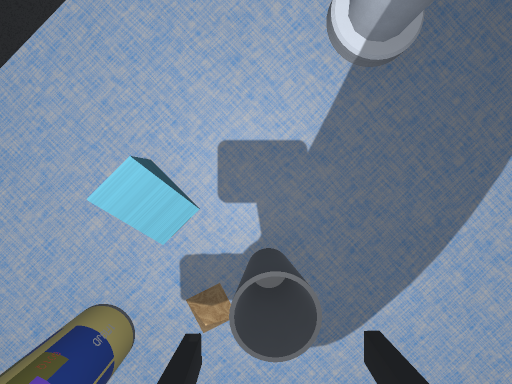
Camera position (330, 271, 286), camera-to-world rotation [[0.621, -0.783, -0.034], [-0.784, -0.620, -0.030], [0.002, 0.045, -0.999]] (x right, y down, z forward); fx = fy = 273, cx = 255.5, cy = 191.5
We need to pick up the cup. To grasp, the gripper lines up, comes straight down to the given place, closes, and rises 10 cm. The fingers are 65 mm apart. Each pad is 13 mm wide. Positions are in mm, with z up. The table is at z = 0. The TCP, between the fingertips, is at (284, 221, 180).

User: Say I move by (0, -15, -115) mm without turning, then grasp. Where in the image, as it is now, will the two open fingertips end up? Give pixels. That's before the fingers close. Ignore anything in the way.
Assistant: (244, 273) and (323, 272)

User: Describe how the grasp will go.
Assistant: A finger hits the cup on the way in.

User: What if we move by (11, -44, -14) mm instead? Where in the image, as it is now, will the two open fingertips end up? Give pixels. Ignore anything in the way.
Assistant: (299, 369) and (441, 367)

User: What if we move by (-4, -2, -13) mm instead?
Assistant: (205, 340) and (350, 338)

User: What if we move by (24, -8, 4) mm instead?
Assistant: (253, 320) and (422, 317)

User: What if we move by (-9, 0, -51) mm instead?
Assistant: (209, 306) and (319, 305)

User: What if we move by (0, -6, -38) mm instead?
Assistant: (223, 311) and (343, 309)

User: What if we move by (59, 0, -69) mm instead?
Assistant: (278, 213) and (378, 212)

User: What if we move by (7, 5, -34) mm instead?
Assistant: (215, 292) and (339, 290)

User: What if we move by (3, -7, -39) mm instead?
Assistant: (229, 309) and (349, 307)
